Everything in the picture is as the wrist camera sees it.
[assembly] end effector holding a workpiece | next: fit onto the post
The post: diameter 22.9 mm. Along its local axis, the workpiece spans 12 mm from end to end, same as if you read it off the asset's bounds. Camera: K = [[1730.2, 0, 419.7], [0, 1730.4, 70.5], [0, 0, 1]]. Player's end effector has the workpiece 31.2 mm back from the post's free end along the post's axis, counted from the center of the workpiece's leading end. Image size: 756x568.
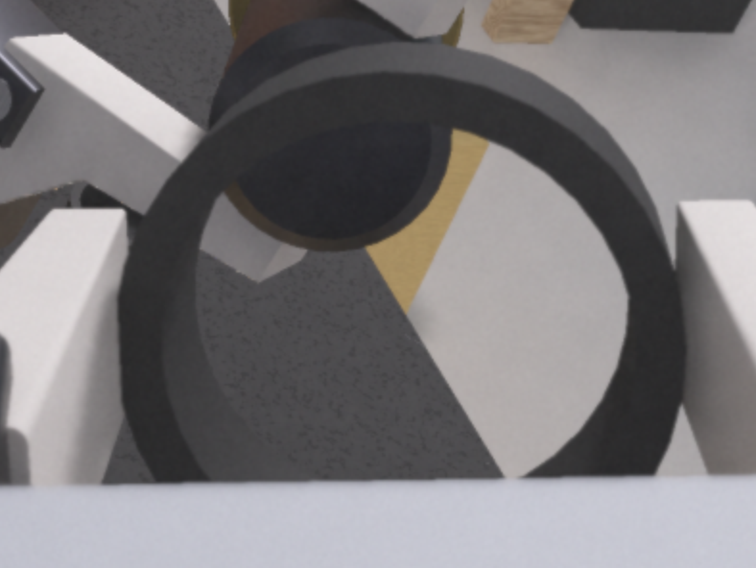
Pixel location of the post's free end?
[329, 143]
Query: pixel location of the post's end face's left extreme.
[227, 138]
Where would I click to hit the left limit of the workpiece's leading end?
[151, 280]
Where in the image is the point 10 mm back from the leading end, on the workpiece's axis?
[398, 345]
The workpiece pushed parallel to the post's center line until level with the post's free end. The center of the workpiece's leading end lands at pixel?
[406, 171]
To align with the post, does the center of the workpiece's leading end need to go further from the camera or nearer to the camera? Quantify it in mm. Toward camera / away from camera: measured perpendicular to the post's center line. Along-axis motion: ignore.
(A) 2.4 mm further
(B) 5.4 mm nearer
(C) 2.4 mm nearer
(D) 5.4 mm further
C
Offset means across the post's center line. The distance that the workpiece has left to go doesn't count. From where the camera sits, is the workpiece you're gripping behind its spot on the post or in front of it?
Behind
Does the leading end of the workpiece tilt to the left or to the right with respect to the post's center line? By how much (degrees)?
right, 5 degrees
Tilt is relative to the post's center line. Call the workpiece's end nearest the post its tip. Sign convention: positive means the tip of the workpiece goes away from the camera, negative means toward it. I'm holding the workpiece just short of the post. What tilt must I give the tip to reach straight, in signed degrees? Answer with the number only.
-4
